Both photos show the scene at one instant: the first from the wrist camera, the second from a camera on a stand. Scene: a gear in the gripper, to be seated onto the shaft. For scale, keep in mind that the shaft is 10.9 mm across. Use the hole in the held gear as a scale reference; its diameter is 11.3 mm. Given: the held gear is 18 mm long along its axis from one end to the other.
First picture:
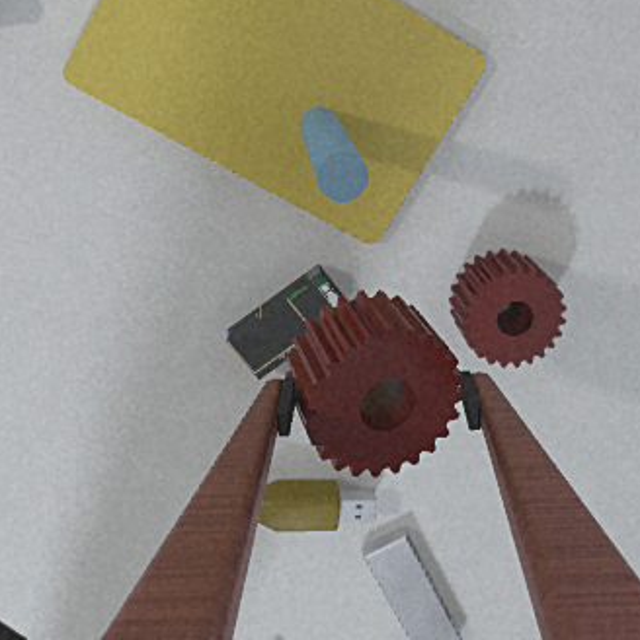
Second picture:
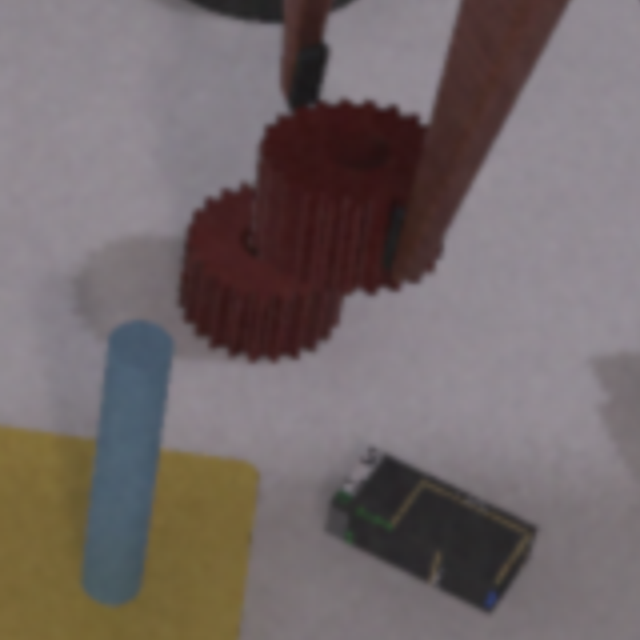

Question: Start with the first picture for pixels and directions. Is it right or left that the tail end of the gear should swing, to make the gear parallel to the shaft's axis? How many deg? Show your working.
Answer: Leading end at (359, 359)
10 mm back along its center line: (375, 384)
If it were straight, that would be at (366, 382)
The difference has a component of 7.5 px right
At about 5.04 px/mm, that's 7.5 / 5.04 = 1.5 mm
Its tail end leans asin(1.5 / 10) = 9° that way, so its leading end points left
So: left, 9°
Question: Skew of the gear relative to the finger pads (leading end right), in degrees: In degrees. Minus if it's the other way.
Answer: -18
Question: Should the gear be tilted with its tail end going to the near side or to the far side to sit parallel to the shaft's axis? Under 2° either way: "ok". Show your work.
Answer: If it were straight, the gear would be seen about 27° from end-on
It's seen about 35° from end-on
Its tail end leans 35 - 27 = 8° to the far side, so its leading end points to the near side
So: near side
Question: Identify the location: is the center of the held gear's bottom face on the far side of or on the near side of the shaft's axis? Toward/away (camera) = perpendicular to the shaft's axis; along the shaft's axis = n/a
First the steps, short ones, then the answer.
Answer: The first picture: leading end at (359, 359), shaft at (342, 177)
The second picture: leading end at (345, 240), shaft at (140, 344)
Let g be the gap along the axis, d the offset away from the first picture's camera, and s the offset to the right in the first picture
s ≈ -9.1 mm
In the first picture it looks 36.5 mm out along the axis: 0.26 g + 0.96 d + 0.1 s = 36.5
In the second picture it looks 21.2 mm out along the axis: 0.68 g + 0.54 d + 0.5 s = 21.2
Solving: g = 8.8 mm, d = 36.6 mm
So: far side
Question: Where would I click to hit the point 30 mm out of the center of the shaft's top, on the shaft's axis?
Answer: (361, 217)
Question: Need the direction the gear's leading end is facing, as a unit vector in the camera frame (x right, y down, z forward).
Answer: [-0.32, -0.29, 0.90]
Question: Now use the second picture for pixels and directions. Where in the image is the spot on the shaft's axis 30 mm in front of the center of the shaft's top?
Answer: (157, 216)
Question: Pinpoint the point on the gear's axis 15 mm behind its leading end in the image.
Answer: (356, 164)
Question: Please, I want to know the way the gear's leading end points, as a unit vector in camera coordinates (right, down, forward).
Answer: [-0.02, 0.77, 0.64]
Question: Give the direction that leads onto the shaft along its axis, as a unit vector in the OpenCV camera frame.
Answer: [-0.02, 0.63, 0.78]
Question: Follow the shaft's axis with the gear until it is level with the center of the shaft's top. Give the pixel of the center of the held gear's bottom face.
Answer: (338, 277)
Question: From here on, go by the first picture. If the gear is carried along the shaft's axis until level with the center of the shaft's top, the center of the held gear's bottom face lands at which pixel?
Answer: (354, 341)
